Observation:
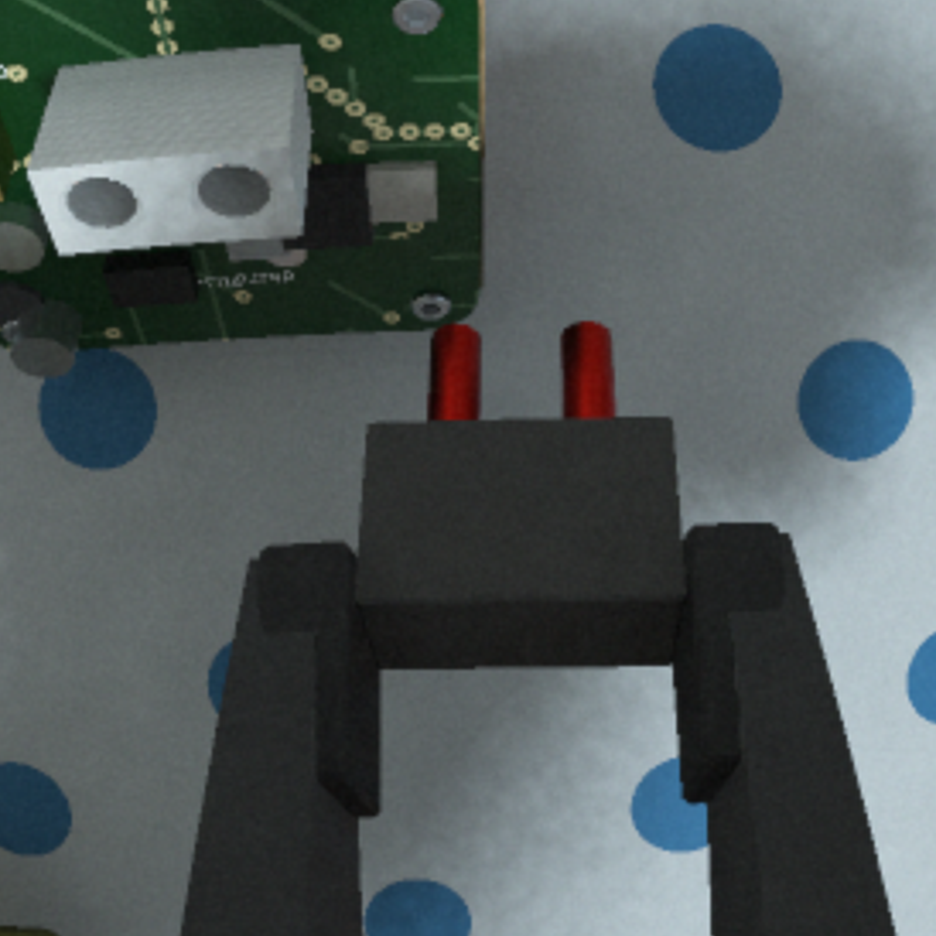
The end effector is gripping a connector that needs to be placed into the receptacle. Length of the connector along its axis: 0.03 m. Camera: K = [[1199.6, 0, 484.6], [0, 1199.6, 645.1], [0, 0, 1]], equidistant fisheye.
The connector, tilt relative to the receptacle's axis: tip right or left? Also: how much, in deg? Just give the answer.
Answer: right, 3°
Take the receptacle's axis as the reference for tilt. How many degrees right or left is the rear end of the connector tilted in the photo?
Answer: 3° left.
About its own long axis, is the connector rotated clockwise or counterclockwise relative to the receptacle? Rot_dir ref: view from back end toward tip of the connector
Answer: counterclockwise
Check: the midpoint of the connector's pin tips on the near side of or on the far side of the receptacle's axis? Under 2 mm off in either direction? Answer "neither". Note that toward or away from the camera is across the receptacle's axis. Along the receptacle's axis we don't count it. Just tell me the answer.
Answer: far side
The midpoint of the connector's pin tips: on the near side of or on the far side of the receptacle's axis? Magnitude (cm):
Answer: far side, 1.08 cm
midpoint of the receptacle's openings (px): (166, 202)
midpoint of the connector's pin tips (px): (521, 338)
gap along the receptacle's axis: 0.53 cm
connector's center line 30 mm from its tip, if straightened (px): (538, 631)
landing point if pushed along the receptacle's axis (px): (518, 296)
